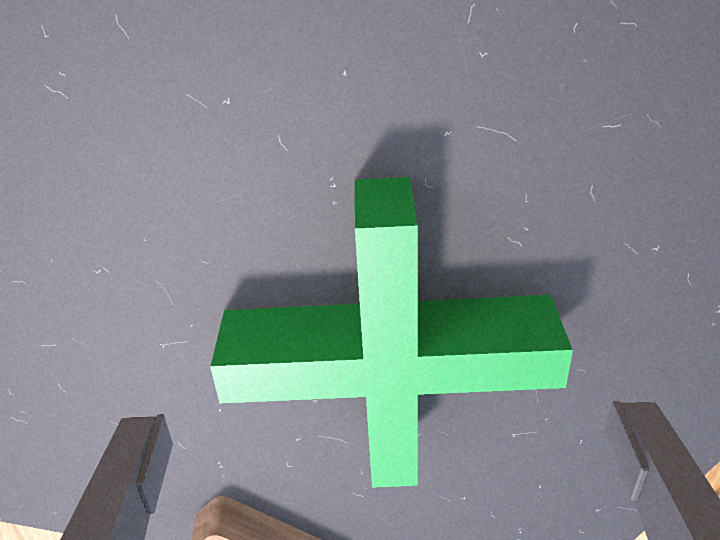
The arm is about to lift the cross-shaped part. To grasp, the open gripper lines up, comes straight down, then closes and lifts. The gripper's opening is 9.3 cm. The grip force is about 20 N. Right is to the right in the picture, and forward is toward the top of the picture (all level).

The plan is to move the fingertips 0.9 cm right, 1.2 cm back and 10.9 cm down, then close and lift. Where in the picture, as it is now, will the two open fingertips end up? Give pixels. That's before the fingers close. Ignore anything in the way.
[268, 211] and [528, 203]

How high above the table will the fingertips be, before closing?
1.4 cm

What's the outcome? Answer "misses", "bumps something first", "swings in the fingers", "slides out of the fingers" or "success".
success

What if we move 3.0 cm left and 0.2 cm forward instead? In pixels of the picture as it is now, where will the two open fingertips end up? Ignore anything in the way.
[24, 422] and [466, 409]

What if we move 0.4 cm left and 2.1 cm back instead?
[169, 489] and [571, 478]
